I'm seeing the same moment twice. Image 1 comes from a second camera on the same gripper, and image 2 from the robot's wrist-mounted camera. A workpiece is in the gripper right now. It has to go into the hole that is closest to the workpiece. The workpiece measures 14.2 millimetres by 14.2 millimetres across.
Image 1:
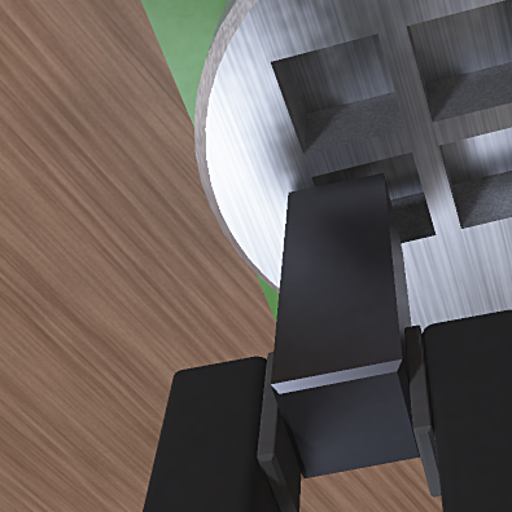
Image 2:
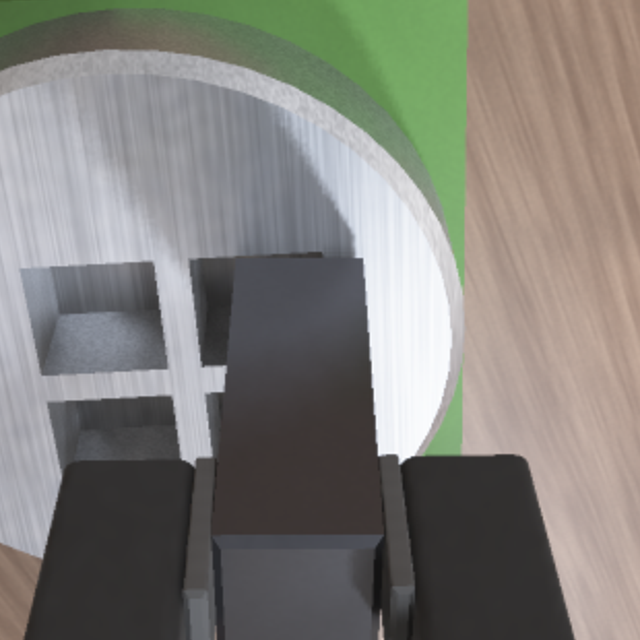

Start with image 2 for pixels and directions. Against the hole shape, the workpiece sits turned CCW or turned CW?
CW
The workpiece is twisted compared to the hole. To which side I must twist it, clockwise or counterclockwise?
Counterclockwise
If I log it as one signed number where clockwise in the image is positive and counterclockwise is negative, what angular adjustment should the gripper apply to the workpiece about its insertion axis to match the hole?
-3°
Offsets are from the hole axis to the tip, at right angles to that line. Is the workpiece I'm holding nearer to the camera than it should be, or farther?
It's nearer than it should be.
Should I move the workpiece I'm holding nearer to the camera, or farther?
I should move it farther.
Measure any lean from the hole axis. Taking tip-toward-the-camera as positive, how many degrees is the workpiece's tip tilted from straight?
2 degrees
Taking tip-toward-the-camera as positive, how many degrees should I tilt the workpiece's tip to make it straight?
-2 degrees
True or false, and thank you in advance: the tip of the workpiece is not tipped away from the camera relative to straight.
True
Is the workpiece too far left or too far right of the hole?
right
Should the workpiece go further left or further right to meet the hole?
left
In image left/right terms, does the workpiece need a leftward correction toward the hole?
Yes
